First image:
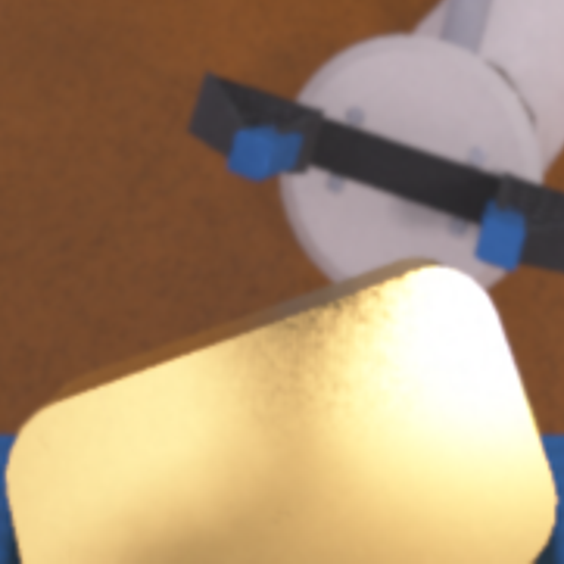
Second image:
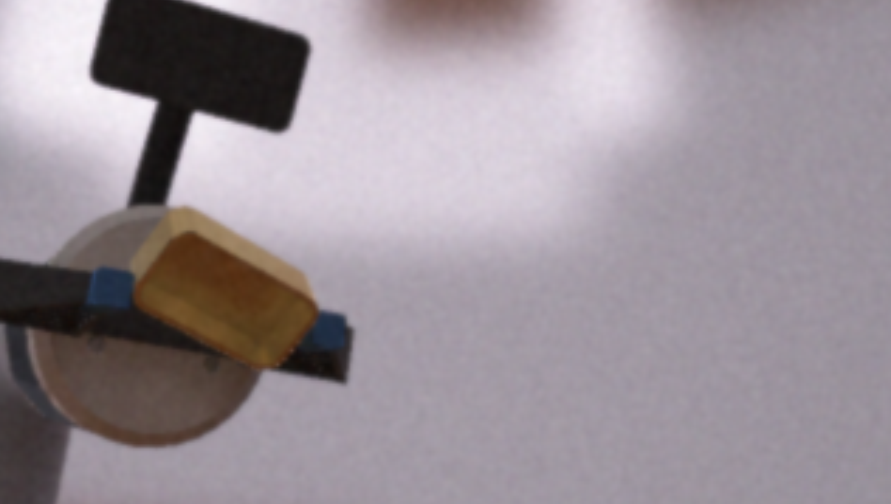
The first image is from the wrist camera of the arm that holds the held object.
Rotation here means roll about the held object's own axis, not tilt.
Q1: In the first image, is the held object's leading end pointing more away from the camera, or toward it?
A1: Away
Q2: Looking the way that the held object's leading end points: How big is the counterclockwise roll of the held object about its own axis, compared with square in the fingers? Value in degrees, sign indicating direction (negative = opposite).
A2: +19
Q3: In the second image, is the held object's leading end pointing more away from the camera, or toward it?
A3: Toward
